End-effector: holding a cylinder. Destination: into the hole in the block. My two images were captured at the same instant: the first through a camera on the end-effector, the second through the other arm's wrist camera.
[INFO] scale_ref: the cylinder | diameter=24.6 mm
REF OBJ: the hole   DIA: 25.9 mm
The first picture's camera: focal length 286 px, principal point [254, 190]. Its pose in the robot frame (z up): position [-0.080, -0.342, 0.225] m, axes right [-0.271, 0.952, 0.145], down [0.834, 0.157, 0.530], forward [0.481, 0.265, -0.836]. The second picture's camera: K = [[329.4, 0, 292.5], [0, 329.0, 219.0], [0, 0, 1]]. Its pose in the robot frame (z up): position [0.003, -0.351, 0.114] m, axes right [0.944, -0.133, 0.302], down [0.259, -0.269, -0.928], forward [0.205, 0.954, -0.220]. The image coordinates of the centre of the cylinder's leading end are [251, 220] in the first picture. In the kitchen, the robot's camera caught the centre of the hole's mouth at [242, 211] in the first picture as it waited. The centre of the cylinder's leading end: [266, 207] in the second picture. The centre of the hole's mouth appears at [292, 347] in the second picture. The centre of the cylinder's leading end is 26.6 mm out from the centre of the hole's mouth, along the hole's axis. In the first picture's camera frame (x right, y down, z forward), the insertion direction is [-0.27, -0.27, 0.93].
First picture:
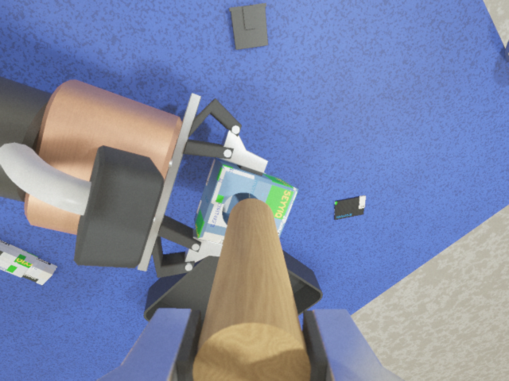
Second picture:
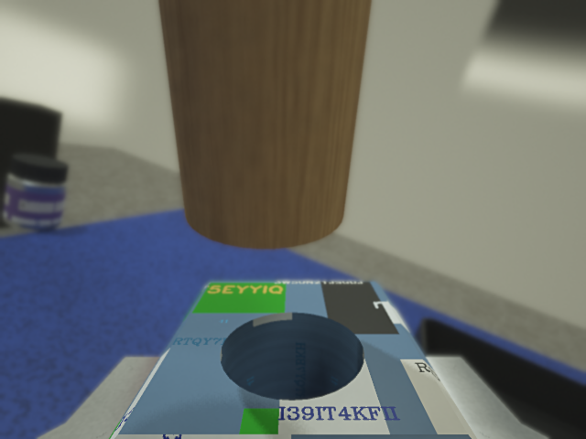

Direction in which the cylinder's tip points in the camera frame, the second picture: [-0.04, 0.88, 0.47]
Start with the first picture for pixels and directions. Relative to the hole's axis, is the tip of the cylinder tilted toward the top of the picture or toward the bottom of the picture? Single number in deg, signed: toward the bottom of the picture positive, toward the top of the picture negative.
+3
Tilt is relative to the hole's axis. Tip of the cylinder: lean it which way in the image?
Left
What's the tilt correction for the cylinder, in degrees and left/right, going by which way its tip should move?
15° left
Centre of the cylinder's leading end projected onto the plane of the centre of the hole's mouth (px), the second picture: [268, 356]
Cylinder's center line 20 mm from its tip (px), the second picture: [266, 68]
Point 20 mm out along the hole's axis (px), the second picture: [292, 242]
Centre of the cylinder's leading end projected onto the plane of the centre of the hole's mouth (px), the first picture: [240, 204]
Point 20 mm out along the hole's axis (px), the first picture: [250, 223]
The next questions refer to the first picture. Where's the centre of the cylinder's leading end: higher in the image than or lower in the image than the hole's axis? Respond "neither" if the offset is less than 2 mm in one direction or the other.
Higher
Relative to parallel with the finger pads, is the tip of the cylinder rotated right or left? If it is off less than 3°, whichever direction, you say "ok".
ok
